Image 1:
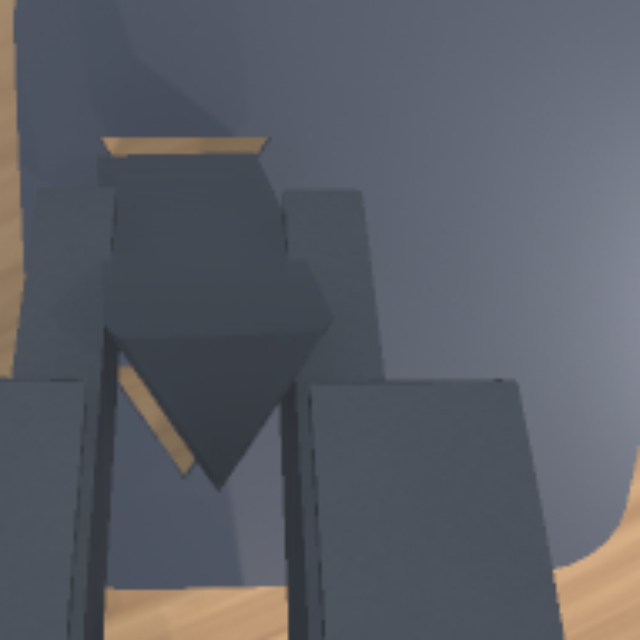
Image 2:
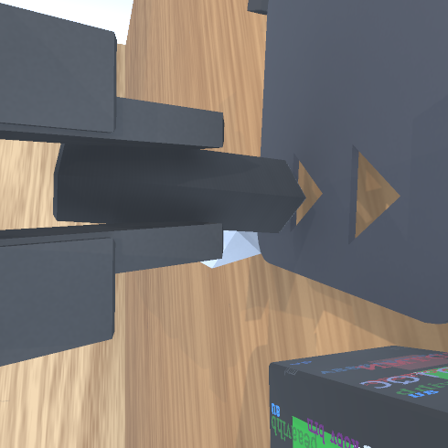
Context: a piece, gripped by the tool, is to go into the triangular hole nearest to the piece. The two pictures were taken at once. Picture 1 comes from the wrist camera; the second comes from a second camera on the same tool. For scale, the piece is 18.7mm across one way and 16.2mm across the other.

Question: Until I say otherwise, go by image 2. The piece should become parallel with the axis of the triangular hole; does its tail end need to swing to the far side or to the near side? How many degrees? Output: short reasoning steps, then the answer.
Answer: Tip at (292, 197)
30 mm back along its center line: (162, 185)
If it were straight, that would be at (162, 192)
The difference has a component of 0.9 px to the far side
At about 0.77 px/mm, that's 0.9 / 0.77 = 1.2 mm
Its tail end leans asin(1.2 / 30) = 2° that way, so its tip points to the near side
Answer: 2° to the near side

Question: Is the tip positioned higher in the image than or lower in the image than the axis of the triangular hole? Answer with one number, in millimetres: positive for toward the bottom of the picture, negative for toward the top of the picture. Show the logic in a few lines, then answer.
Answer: Tip at (292, 197), triangular hole at (301, 192)
Gap along the axis ≈ 2.6 mm
Pushed straight in, it lands at (301, 197)
Its miss has a component of 4.8 px toward the bottom of the picture
Scale that way ≈ 4.01 px/mm
Offset = 4.8 / 4.01 = 1.2 mm
Answer: 1.2

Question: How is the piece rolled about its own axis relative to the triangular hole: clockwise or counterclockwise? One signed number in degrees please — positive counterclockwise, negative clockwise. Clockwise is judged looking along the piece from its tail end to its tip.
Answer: 0

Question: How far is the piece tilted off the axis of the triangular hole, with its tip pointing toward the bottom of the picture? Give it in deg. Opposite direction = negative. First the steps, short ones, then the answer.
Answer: Tip at (292, 197)
30 mm back along its center line: (162, 185)
If it were straight, that would be at (162, 192)
The difference has a component of 7.1 px toward the top of the picture
At about 4.62 px/mm, that's 7.1 / 4.62 = 1.5 mm
Its tail end leans asin(1.5 / 30) = 3° that way, so its tip points toward the bottom of the picture
Answer: 3

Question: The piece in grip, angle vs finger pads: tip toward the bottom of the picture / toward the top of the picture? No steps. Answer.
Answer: down
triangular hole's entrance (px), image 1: (185, 184)
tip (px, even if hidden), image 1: (175, 195)
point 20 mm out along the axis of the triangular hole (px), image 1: (190, 249)
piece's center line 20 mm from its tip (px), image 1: (190, 255)
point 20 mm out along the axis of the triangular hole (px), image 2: (220, 189)
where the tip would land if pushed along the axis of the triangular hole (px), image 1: (175, 187)
